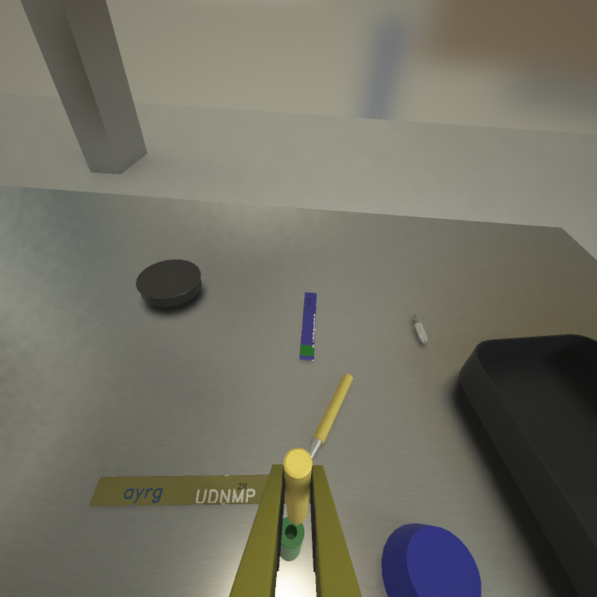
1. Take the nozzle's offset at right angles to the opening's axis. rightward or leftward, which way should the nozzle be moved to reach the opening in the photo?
leftward

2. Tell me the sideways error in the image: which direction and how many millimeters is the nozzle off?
Right, 3.2 mm

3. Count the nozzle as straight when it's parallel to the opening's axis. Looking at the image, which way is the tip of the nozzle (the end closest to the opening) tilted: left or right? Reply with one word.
right

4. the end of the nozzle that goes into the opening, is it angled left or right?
right

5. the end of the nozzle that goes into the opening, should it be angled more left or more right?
left

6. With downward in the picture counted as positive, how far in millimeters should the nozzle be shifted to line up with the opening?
+1.7 mm
